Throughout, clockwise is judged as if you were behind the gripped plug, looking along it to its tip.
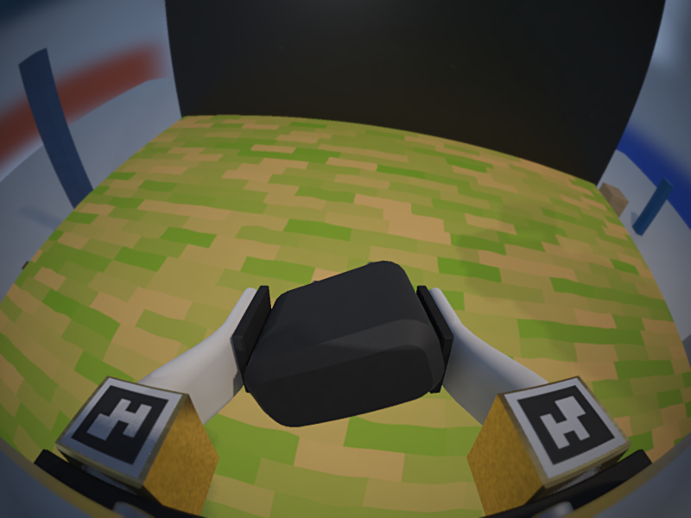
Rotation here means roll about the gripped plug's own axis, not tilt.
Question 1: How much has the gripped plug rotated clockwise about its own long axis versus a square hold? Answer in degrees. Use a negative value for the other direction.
-19.9
